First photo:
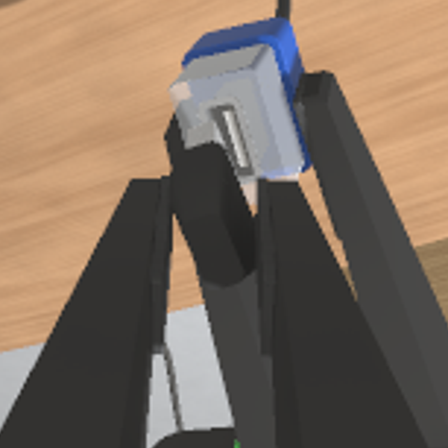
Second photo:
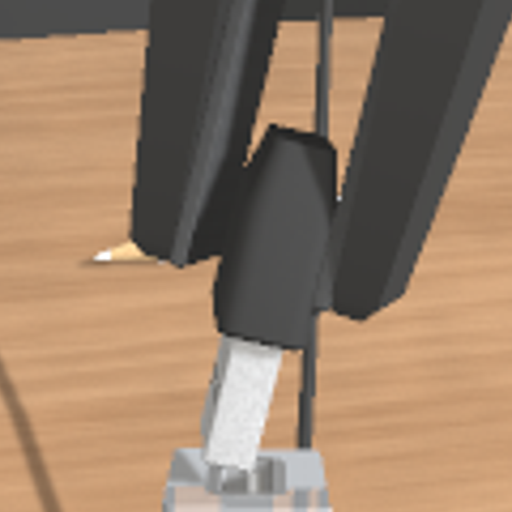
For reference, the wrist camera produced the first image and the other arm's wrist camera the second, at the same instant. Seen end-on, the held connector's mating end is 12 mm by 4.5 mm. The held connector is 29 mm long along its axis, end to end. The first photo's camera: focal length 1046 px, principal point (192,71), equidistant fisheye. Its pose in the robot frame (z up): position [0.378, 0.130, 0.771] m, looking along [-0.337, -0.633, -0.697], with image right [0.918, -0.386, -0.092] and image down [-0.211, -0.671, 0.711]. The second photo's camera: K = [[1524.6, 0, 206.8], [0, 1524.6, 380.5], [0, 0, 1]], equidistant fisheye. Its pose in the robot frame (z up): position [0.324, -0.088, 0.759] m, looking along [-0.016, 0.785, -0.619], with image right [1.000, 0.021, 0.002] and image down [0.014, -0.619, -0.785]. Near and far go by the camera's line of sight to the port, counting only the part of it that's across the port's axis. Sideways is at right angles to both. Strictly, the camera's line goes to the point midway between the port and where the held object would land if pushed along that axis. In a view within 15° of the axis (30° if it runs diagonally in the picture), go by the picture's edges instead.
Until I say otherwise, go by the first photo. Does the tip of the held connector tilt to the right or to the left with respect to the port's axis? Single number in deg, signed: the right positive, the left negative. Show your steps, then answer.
Tip at (214,157)
20 mm back along its center line: (213,219)
If it were straight, that would be at (179,214)
The difference has a component of 32.1 px to the right
At about 7.28 px/mm, that's 32.1 / 7.28 = 4.4 mm
Its rear end leans asin(4.4 / 20) = 13° that way, so its tip points to the left
=> -13
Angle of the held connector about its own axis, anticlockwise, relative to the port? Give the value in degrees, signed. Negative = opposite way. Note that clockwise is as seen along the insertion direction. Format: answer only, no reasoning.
+4
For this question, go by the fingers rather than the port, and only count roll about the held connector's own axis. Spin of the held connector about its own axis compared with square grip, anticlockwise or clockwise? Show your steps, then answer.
Across its tip, its midline runs from (201,161) to (228,152)
Square in the fingers, that would run from (200,157) to (229,157)
So it's rolled about 21° anticlockwise
=> anticlockwise
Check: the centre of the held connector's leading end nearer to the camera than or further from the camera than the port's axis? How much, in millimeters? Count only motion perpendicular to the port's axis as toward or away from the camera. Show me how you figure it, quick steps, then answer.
The first photo: tip at (214,157), port at (229,142)
The second photo: tip at (225,446), port at (246,475)
Let g be the gap along the axis, d the offset away from the first photo's camera, and s the offset to the right in the first photo
s ≈ -0.8 mm
In the first photo it looks 3.2 mm out along the axis: 0.44 g + 0.9 d = 3.2
In the second photo it looks 2.7 mm out along the axis: 0.97 g - 0.17 d - 0.17 s = 2.7
Solving: g = 3.0 mm, d = 2.1 mm
=> 2.1 mm further
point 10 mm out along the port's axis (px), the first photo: (214,167)
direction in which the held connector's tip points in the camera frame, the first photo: [0.02, -0.35, 0.94]
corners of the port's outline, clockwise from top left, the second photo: (221,459), (272,460), (273,493), (219,492)
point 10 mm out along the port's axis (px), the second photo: (248,369)
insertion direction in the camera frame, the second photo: [-0.01, 0.98, 0.18]
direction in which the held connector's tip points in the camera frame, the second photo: [-0.23, 0.93, 0.27]
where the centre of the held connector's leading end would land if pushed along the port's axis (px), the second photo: (224,477)
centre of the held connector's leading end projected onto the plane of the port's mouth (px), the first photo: (219,149)
